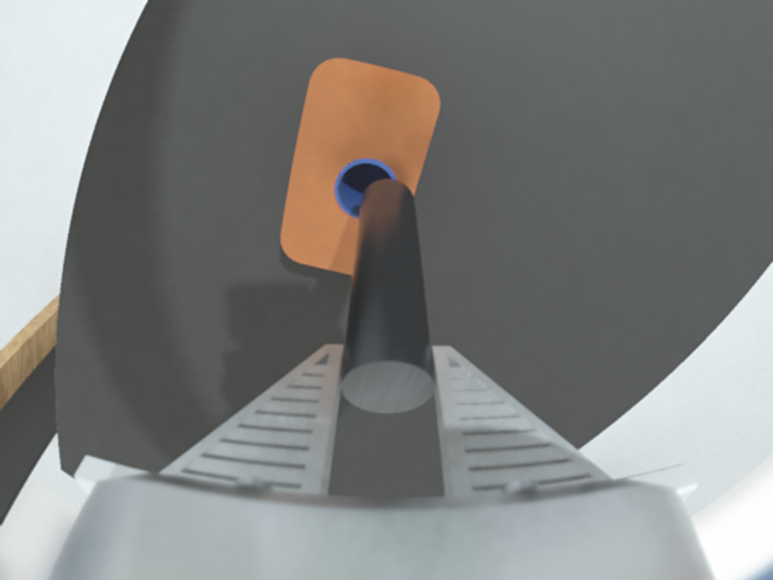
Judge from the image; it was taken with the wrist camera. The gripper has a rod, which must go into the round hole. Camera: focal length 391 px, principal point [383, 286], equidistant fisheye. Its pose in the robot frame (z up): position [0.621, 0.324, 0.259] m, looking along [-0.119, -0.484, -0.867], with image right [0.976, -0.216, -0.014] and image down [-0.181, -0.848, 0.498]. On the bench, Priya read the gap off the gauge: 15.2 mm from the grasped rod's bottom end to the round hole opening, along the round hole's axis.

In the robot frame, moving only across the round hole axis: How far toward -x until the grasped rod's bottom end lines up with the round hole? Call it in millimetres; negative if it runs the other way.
9.1
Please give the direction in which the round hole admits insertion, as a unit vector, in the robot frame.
[0.00, 0.00, -1.00]
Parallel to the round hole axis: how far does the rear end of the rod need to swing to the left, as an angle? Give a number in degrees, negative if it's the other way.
1
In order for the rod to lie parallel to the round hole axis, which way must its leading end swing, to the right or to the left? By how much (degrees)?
1 degree right
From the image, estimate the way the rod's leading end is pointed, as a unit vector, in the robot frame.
[0.04, 0.19, -0.98]
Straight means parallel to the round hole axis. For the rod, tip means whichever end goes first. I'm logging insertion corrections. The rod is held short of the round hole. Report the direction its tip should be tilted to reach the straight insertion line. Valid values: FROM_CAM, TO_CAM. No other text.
FROM_CAM
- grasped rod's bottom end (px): [387, 203]
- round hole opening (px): [366, 190]
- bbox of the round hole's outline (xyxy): [338, 163, 394, 216]
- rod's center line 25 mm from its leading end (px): [387, 237]
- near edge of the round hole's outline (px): [368, 163]
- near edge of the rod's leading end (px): [390, 179]
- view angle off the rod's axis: 29 degrees
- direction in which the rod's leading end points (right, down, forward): [0.01, -0.65, 0.76]
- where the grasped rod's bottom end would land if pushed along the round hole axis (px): [387, 192]
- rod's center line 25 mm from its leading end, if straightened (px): [387, 225]
